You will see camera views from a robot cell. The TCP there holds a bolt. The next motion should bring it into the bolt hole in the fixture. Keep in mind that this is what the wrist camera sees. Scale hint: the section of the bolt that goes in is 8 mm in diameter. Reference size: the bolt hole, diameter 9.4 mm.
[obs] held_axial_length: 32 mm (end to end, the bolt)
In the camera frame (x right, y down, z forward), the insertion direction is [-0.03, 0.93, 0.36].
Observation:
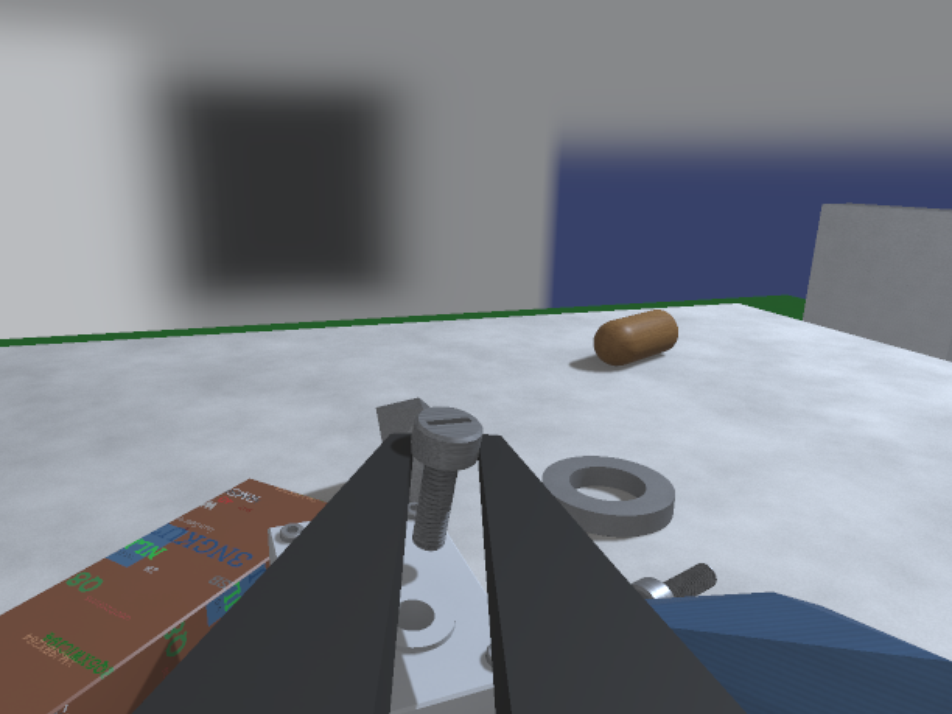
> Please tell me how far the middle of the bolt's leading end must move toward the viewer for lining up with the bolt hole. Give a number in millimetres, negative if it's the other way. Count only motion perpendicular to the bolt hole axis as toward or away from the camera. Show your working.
Tip at (428, 540), bolt hole at (412, 614)
Gap along the axis ≈ 5.7 mm
Pushed straight in, it lands at (427, 560)
Its miss has a component of 54.6 px away from the viewer
Scale that way ≈ 3.0 px/mm
Offset = 54.6 / 3.0 = 18.2 mm
=> 18.2
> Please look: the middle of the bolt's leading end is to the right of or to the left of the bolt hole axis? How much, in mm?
right, 2.8 mm
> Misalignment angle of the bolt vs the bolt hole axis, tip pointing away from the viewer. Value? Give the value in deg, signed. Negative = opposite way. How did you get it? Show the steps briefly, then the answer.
If it were straight, the bolt would be seen about 54° from end-on
It's seen about 52° from end-on
Its rear end leans 54 - 52 = 2° toward the viewer, so its tip points away from the viewer
=> 2
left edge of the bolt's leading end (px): (412, 538)
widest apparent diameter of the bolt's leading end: 32 px
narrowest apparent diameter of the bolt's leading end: 21 px
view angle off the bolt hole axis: 48 degrees
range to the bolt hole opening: 15.1 cm
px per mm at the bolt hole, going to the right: 4.7
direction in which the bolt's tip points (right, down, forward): [-0.14, 0.91, 0.39]
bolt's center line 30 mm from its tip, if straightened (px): (432, 426)
